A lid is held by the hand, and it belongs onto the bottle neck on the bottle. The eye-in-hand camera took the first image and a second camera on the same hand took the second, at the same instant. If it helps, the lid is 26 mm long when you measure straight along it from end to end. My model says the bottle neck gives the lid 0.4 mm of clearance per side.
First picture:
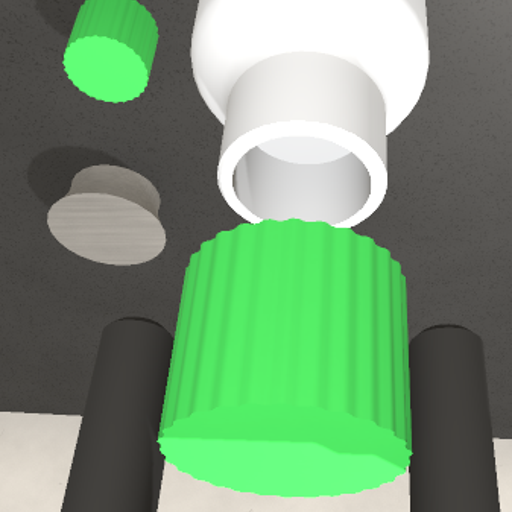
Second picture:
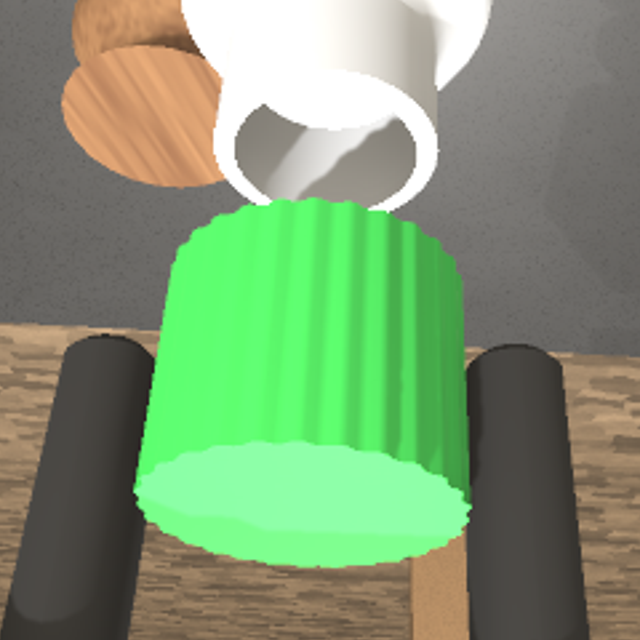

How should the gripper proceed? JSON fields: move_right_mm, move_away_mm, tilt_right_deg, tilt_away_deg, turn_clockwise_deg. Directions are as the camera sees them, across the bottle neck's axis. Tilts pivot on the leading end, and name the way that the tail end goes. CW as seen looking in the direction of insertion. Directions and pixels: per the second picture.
{"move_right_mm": 0.0, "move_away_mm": -0.1, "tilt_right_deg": 0, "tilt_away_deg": 0, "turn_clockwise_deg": 0}
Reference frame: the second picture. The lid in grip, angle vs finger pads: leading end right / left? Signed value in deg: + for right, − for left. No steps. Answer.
0
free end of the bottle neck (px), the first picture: (301, 186)
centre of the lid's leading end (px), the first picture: (295, 287)
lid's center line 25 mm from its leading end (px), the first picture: (285, 449)
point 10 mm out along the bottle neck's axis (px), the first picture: (298, 235)
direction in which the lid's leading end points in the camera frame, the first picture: [0.05, -0.83, 0.56]
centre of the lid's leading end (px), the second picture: (316, 290)
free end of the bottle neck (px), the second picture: (325, 156)
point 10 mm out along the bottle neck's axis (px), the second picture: (321, 220)
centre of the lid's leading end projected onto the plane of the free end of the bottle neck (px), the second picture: (325, 157)
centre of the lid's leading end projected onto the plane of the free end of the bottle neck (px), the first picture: (301, 185)
